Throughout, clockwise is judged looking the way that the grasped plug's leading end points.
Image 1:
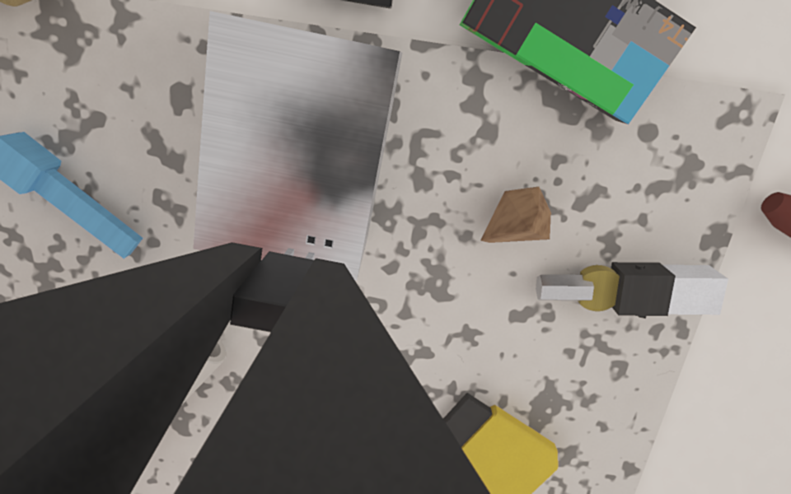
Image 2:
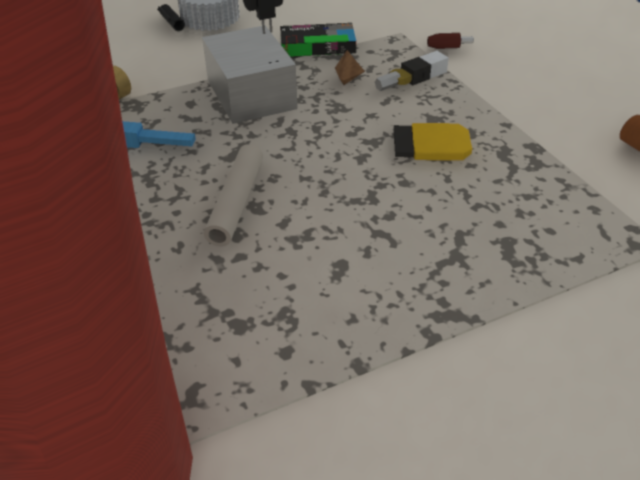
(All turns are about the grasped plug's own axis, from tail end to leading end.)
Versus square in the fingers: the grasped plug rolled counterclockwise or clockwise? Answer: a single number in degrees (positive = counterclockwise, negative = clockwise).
0
